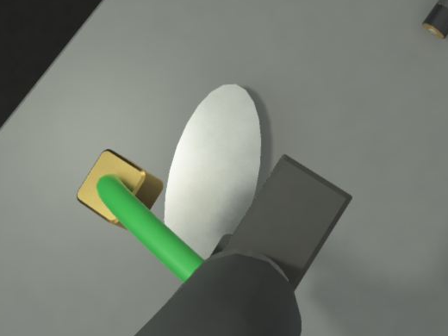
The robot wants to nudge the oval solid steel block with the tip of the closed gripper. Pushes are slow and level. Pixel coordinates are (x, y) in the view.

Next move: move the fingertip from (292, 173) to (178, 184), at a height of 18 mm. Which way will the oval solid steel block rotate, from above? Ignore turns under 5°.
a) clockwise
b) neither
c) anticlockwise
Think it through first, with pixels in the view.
In the view, it goes mostly left.
The center of mass is at (213, 180).
The push's line passes through the center of mass.
Pushing left, through the center of mass, slides it with almost no turn.
Answer: b
